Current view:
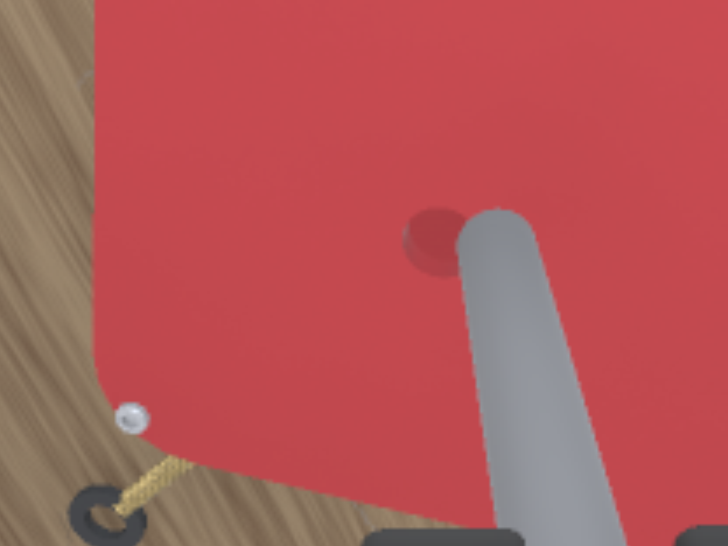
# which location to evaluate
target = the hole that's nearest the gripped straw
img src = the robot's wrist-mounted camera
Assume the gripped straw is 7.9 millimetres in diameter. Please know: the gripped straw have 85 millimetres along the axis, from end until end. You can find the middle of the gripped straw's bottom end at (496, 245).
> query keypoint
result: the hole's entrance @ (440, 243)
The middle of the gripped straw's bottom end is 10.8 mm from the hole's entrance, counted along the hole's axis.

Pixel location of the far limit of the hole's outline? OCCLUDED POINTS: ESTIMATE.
(431, 275)

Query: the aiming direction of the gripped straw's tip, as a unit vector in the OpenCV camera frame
[-0.04, -0.43, 0.90]

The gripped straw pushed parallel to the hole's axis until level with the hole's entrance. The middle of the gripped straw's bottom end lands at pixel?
(508, 199)

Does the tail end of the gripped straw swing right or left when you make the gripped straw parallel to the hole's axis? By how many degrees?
Left, 10°

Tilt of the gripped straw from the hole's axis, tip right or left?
Left

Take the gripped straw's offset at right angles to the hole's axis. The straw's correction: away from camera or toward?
Away from the camera.

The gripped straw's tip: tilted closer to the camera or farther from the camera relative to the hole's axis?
Farther
